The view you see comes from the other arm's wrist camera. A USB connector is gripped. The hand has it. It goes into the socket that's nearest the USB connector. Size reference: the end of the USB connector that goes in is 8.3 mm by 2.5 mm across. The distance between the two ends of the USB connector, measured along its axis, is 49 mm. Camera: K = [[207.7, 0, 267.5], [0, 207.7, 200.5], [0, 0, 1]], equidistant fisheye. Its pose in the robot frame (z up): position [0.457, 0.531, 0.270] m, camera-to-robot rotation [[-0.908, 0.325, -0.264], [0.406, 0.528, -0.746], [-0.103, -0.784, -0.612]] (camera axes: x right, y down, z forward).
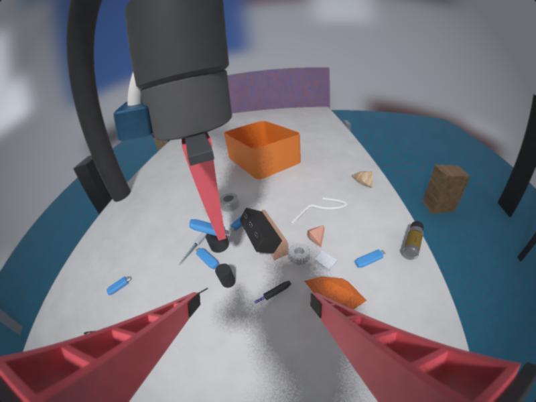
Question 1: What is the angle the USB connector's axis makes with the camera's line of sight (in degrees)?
68
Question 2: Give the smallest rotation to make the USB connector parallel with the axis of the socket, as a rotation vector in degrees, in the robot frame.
[-4, 0, 5]
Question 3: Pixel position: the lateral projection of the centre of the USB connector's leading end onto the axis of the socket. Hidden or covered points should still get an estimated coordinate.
(230, 230)
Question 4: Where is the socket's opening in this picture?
(256, 234)
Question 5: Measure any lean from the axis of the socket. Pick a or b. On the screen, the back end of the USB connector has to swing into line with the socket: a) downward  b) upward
a
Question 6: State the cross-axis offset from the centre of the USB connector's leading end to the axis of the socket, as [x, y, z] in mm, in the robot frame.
[-2.5, -0.3, 3.3]
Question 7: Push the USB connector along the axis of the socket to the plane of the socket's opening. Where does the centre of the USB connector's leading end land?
(254, 237)
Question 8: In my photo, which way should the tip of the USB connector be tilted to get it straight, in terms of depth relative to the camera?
Away from the camera
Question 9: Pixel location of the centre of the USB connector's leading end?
(229, 233)
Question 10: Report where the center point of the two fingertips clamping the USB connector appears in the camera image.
(219, 232)
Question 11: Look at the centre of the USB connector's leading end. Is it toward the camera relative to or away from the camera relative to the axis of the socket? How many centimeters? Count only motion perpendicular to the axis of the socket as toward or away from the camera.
Can't tell exactly from this view: somewhere between 0.20 cm toward and 0.80 cm away. A closer look or another angle would help.
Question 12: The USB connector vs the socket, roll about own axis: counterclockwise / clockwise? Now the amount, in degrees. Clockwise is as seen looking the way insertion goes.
Can't tell exactly from this view: probably between 40° clockwise and 23° counterclockwise. A closer look or another angle would help.
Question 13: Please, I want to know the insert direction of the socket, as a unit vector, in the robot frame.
[-0.79, 0.00, -0.61]
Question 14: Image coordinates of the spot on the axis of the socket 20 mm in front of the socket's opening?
(242, 232)
